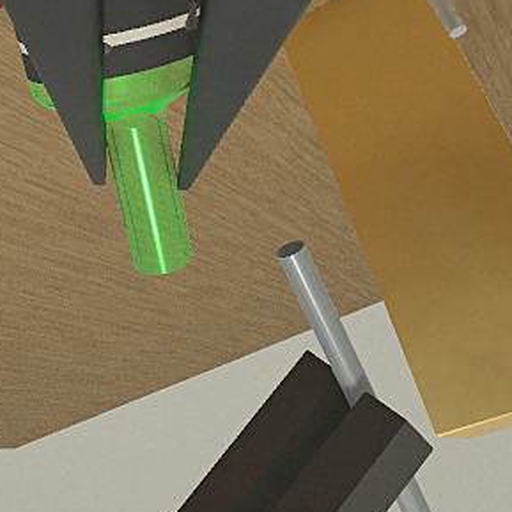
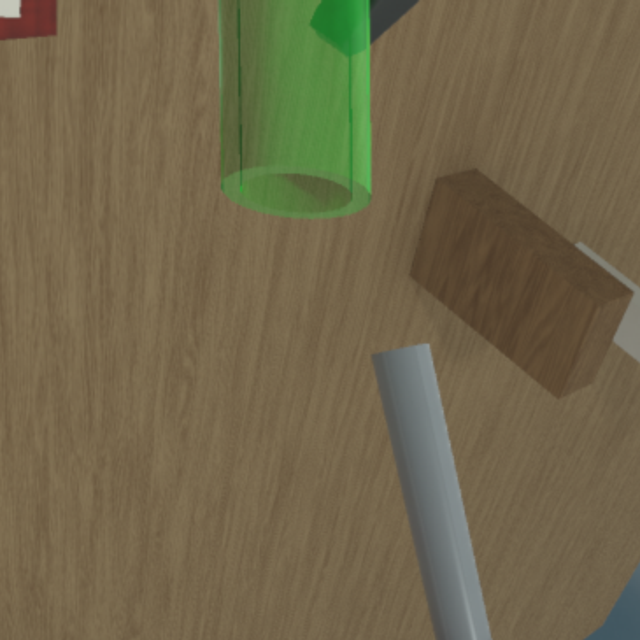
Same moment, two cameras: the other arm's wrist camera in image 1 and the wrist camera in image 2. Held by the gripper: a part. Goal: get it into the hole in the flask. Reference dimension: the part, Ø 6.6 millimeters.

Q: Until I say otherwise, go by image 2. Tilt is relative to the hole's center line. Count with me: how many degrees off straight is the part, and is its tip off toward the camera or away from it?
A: 10 degrees, toward the camera.
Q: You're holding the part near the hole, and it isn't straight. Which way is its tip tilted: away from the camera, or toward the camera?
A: toward
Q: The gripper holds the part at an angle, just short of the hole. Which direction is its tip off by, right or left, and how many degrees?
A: Left, 13 degrees
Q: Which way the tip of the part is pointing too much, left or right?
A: It points too much to the left.
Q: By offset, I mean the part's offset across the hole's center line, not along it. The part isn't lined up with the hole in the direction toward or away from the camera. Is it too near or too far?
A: Too far
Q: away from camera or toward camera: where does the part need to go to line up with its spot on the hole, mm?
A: toward camera, 27 mm
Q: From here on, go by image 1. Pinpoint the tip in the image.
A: (290, 249)
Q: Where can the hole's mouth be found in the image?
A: (163, 259)
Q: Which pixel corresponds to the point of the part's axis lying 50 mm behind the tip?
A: (374, 423)
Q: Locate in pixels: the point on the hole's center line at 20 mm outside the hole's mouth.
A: (180, 339)
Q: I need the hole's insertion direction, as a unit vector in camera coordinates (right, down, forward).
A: [-0.19, -0.92, -0.36]
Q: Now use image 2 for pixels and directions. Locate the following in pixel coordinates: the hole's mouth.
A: (297, 194)
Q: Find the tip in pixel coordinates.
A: (399, 349)
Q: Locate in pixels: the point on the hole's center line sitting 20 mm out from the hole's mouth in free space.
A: (300, 430)
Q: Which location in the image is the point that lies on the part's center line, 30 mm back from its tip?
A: (456, 605)
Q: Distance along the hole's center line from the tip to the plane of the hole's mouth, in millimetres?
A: 7 mm
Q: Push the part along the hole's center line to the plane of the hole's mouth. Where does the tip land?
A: (399, 284)
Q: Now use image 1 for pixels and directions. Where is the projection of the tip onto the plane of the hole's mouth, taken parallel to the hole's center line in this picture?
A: (286, 220)
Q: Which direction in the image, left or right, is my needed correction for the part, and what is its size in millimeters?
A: Left, 27 mm
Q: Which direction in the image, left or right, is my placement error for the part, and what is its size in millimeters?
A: Right, 27 mm
